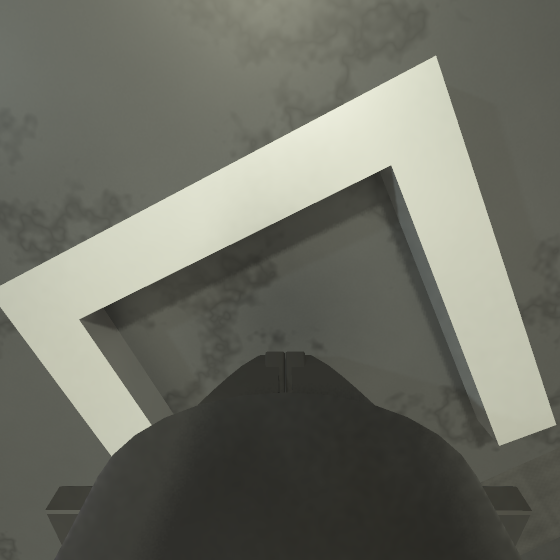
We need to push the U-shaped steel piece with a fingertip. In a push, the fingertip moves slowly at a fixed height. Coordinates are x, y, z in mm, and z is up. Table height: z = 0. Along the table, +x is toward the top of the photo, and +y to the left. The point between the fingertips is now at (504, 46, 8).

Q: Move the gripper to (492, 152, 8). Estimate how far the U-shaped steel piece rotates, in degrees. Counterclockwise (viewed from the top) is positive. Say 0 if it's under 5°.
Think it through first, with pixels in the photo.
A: The push goes from (285, 359) to (3, 385).
In the photo, it goes mostly left.
The center of mass is at (265, 313).
The push's line passes below the center of mass.
Pushing left, below the center of mass, turns it clockwise.
Answer: -9

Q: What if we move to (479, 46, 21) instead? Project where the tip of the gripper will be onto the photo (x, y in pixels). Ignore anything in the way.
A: (285, 441)

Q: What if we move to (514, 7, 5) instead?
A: (390, 329)
